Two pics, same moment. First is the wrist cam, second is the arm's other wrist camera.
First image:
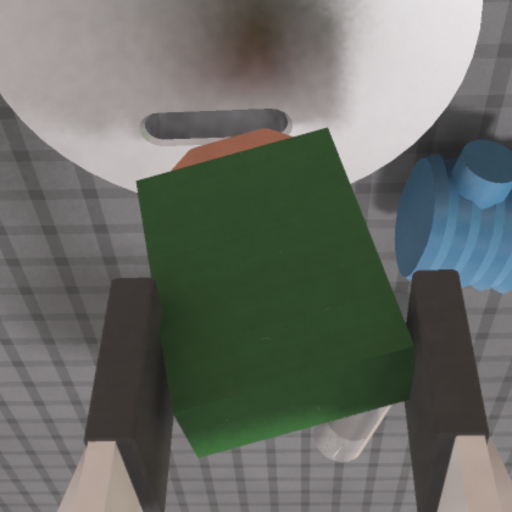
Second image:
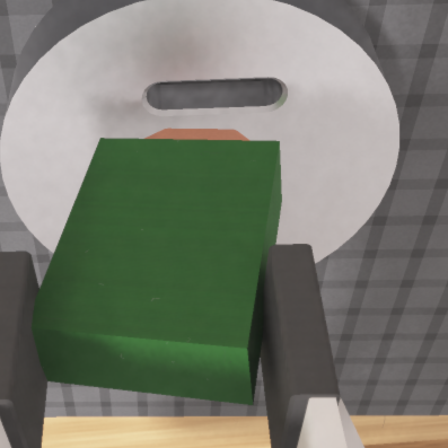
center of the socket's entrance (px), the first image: (215, 127)
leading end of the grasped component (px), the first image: (229, 145)
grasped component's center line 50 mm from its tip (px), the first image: (288, 359)
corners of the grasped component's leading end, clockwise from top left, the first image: (184, 150), (271, 126), (274, 141), (189, 165)
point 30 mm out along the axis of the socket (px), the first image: (208, 241)
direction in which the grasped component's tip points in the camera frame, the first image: [-0.20, -0.75, 0.63]
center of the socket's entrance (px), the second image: (214, 97)
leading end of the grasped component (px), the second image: (200, 136)
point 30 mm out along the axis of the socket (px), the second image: (224, 192)
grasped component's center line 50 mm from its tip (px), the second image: (149, 325)
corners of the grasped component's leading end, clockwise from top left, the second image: (159, 128), (240, 129), (241, 144), (161, 143)
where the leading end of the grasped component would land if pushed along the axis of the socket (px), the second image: (198, 110)
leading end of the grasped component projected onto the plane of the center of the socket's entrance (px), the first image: (231, 114)

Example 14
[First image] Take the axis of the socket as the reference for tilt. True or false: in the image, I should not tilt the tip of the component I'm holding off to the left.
True

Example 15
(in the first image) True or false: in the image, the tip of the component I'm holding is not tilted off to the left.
False

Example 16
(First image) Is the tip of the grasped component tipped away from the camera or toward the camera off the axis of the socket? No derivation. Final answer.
away

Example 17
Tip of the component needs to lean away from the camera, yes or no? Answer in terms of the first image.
No

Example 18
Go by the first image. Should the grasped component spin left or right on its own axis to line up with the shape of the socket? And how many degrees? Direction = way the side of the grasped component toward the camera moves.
right, 7°

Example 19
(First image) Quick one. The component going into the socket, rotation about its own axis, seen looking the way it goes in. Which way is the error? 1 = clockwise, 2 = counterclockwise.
2

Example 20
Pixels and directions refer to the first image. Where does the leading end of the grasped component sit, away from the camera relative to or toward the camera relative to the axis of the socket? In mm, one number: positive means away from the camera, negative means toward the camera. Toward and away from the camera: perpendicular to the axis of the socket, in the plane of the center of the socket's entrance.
-3.9

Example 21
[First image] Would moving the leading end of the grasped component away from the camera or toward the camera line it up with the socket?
away

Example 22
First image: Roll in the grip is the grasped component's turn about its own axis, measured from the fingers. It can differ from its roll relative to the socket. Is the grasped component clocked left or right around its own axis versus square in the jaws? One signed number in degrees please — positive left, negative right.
7

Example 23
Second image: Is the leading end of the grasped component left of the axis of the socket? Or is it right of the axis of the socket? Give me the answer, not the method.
left

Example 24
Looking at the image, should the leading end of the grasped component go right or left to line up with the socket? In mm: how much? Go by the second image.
right, 3.8 mm
